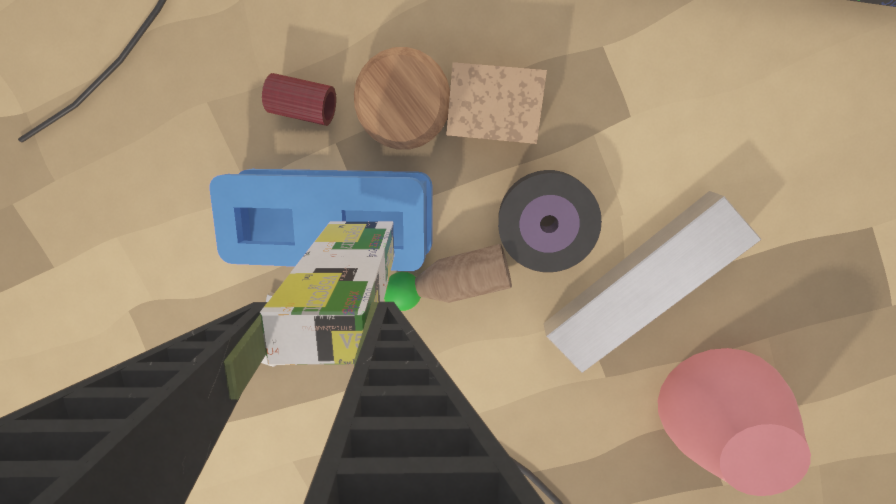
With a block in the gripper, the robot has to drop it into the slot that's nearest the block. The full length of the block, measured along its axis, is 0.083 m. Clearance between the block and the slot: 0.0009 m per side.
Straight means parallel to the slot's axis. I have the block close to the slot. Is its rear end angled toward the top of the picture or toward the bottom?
Bottom

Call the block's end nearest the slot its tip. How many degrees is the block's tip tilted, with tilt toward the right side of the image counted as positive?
-7°

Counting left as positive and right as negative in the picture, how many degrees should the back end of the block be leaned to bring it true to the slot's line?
7°

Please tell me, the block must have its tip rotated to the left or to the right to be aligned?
To the right.
